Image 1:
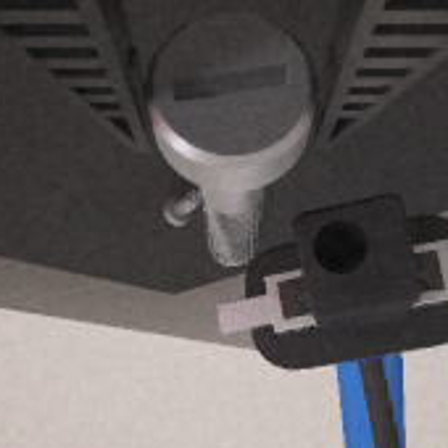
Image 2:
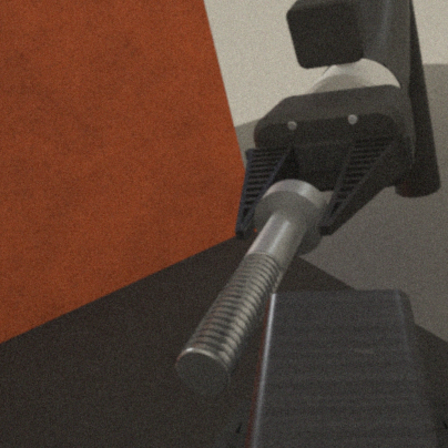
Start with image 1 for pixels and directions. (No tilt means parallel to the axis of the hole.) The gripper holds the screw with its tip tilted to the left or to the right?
The tip is tilted to the left.
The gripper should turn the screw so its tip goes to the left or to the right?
So the tip goes to the right.
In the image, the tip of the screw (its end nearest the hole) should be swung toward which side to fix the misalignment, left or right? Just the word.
right
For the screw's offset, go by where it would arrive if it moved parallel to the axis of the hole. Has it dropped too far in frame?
No
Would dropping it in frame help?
Yes
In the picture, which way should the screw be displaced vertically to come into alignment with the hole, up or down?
Down
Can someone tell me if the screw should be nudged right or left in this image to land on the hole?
It should be nudged right.
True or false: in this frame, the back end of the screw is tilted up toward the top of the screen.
True
